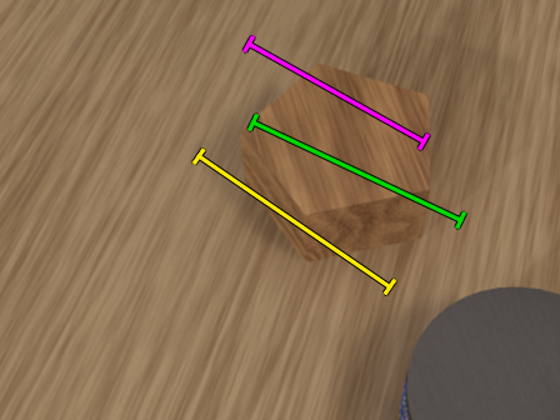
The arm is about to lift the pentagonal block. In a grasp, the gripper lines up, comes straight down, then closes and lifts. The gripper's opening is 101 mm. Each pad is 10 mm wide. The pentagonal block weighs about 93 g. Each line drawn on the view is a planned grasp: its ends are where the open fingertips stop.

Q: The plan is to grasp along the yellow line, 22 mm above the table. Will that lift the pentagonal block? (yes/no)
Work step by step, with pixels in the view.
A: Open fingertips: (198, 156) and (389, 287)
Way in: clear.
The fingers overlap it by 13 mm from their tips.
They meet a corner or a slope.
That's too steep for friction to hold.
Answer: no
